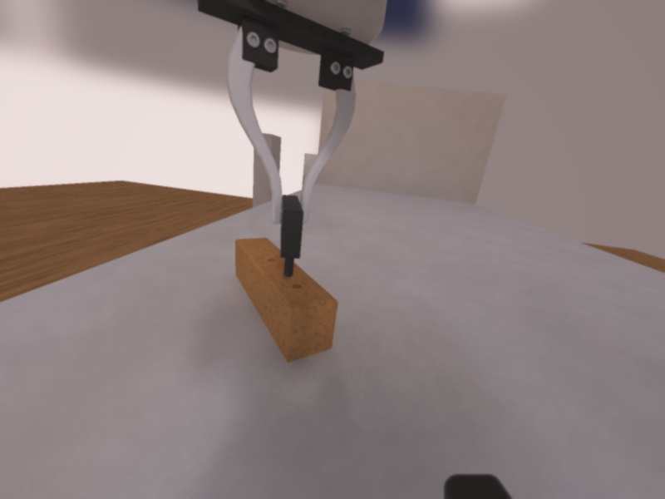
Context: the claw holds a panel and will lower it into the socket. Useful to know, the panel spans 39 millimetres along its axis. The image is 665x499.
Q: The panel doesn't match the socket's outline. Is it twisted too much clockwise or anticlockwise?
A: clockwise
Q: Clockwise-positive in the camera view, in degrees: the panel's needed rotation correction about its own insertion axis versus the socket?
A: -21.4°
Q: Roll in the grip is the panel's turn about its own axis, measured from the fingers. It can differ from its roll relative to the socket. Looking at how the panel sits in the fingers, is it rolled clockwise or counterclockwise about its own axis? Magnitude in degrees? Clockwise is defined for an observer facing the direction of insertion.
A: 21.4 degrees clockwise
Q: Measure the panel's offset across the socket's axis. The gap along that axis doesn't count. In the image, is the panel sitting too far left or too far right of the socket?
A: Right
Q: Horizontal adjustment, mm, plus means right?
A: -2.5 mm
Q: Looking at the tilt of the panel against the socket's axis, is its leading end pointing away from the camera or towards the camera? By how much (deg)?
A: 0.0 degrees
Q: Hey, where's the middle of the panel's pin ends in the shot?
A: x=287, y=261
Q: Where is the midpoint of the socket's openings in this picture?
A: x=283, y=271
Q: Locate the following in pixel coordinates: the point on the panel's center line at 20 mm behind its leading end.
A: x=289, y=232
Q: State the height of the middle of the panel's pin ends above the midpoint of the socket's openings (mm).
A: 8.5
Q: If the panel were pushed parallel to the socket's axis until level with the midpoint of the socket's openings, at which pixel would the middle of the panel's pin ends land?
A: x=286, y=273
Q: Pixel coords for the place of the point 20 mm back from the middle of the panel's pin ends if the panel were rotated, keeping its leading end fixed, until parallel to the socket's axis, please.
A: x=289, y=232
